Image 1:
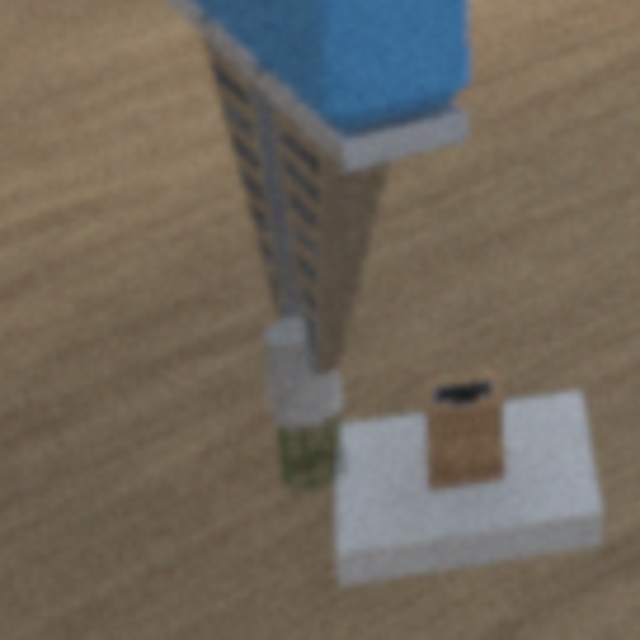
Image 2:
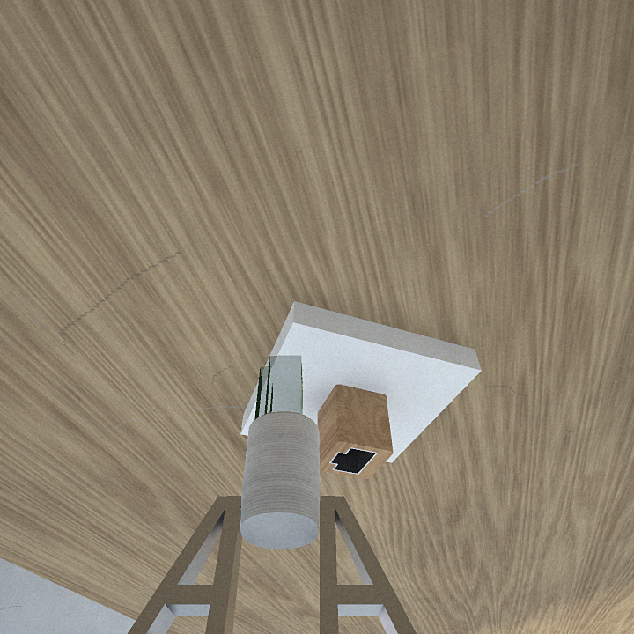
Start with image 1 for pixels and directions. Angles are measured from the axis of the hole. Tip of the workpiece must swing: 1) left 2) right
1
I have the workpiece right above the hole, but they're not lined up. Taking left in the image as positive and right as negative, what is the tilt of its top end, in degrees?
3°
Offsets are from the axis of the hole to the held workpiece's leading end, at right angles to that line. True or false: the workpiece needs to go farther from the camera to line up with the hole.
True
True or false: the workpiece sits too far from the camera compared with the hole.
False
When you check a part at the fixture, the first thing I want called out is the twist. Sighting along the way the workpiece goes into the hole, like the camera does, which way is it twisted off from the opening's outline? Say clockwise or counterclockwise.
counterclockwise
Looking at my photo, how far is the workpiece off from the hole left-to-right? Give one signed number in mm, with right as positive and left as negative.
-31.4 mm
